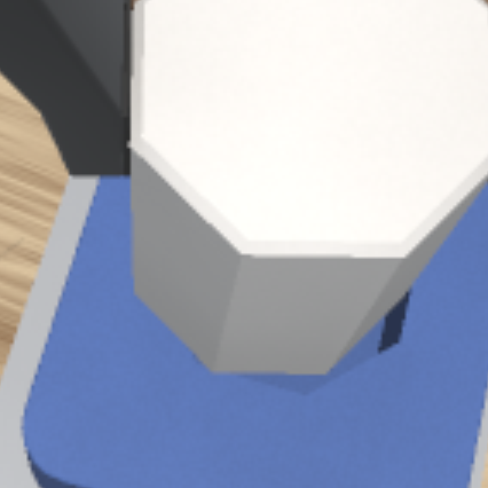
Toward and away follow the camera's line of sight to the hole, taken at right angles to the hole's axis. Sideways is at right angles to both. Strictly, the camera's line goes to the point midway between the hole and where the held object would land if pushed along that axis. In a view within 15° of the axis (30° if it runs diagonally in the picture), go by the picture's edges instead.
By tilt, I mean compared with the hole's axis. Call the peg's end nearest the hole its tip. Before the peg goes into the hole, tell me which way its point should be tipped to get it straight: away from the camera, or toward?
Toward
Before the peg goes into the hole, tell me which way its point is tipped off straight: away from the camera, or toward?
Away
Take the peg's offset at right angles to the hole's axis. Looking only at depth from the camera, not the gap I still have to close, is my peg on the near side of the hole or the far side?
It's on the near side.
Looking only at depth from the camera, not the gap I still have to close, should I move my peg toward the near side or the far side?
Toward the far side.
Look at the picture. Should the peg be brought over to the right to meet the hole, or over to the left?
right
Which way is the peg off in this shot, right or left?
It's off to the left.
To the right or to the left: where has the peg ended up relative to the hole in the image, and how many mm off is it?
To the left, 3 mm
